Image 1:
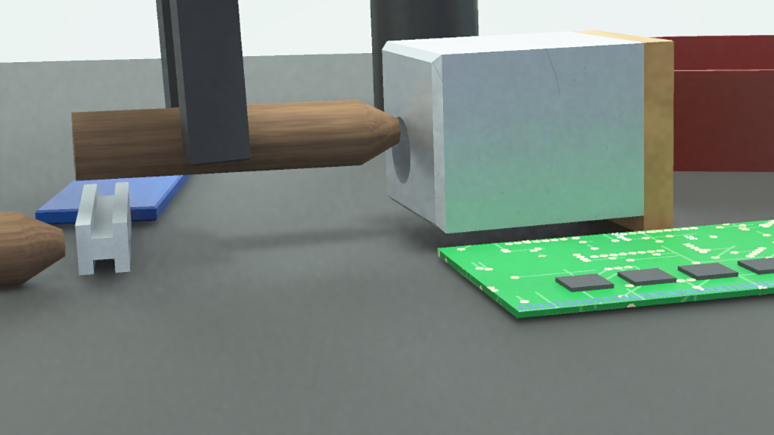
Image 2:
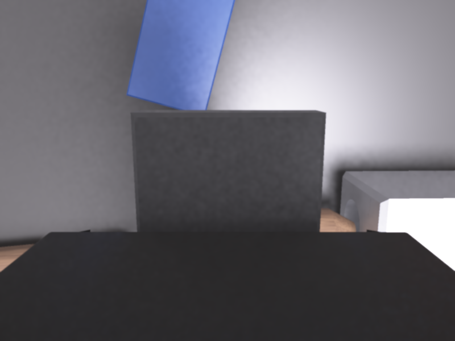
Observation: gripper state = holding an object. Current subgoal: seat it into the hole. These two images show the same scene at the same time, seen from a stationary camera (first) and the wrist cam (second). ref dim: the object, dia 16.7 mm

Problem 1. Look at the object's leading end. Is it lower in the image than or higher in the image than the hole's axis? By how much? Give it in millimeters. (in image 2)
Lower, 3.5 mm

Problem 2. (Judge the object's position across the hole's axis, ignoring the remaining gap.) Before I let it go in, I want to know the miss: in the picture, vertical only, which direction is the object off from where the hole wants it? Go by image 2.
Down

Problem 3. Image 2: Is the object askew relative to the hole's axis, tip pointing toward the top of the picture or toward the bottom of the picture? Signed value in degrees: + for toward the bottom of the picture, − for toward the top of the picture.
1.3

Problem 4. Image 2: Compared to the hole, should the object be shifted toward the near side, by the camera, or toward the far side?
Toward the far side, 4.4 mm.
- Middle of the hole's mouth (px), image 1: (400, 150)
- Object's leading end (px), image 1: (397, 130)
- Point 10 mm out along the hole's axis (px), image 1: (363, 153)
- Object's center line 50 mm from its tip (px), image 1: (201, 140)
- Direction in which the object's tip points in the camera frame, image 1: [0.97, -0.06, 0.23]
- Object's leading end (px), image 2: (352, 229)
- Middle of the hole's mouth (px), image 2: (351, 220)
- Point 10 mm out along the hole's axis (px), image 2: (326, 221)
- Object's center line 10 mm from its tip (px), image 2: (327, 229)
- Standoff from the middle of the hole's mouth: 1.3 mm
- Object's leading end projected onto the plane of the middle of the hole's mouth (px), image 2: (355, 229)
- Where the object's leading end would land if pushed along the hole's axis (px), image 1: (402, 130)
